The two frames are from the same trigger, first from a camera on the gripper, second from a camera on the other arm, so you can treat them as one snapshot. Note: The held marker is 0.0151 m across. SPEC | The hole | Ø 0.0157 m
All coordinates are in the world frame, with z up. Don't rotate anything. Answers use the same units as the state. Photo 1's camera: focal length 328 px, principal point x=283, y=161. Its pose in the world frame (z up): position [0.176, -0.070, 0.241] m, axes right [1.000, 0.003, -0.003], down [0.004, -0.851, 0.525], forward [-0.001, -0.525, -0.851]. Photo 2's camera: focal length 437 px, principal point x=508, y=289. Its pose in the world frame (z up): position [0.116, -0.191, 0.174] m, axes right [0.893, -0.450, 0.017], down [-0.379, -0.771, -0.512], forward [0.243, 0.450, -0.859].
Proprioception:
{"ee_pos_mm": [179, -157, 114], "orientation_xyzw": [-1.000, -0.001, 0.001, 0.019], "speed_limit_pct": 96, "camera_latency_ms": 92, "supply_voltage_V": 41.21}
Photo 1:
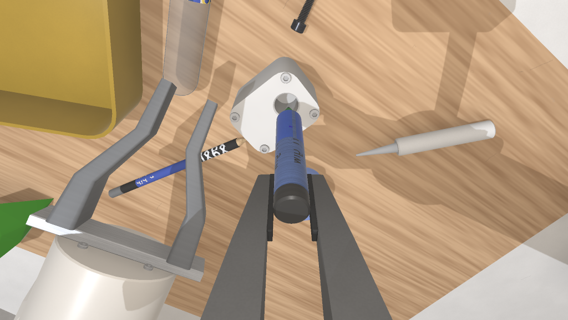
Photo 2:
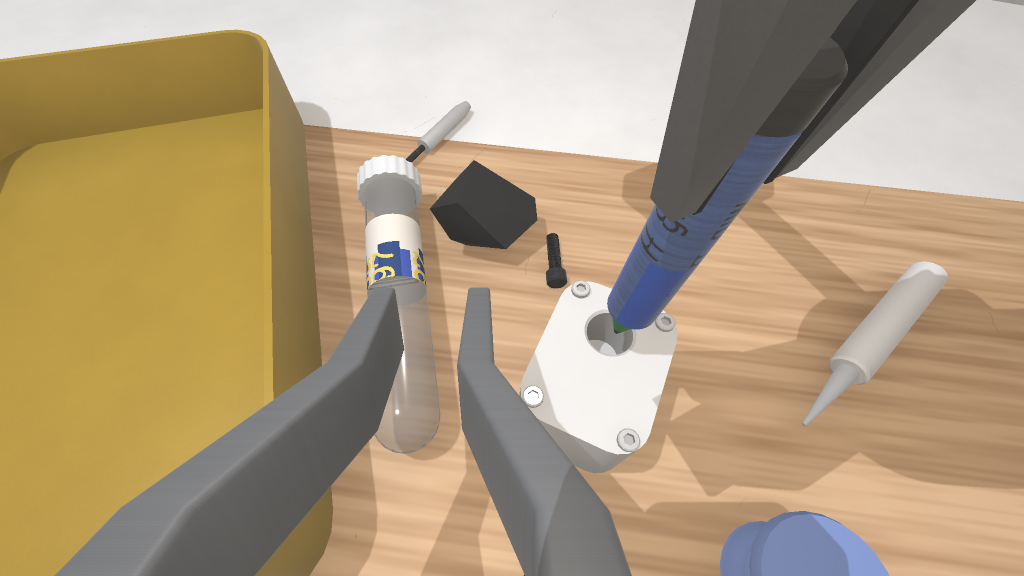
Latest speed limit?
96%
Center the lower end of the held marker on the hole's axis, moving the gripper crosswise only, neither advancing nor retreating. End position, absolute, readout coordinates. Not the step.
[178, -156, 114]
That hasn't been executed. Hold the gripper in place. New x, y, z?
[179, -157, 114]
